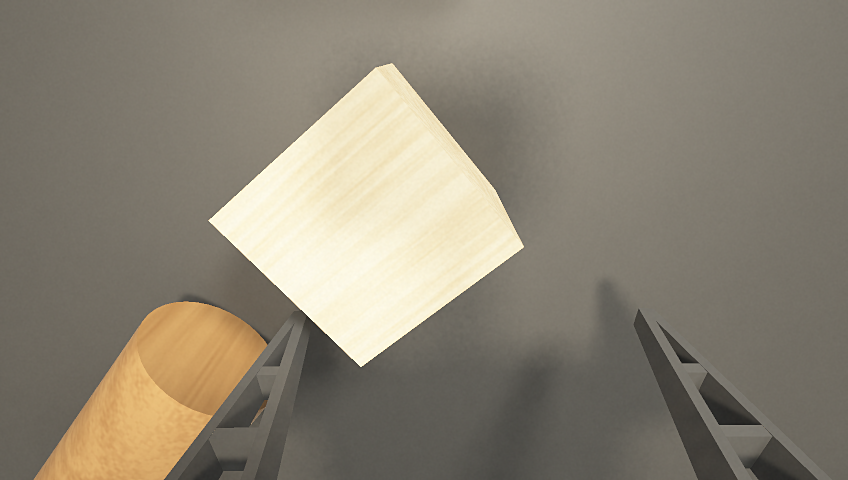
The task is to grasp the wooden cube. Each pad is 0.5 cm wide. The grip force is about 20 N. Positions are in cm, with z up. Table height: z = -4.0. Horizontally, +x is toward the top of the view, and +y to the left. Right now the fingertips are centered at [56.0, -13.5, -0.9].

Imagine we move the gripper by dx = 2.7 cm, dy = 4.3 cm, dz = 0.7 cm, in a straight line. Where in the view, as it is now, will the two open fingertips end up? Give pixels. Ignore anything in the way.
[81, 219] and [456, 216]

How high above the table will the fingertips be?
3.8 cm

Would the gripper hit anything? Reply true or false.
true
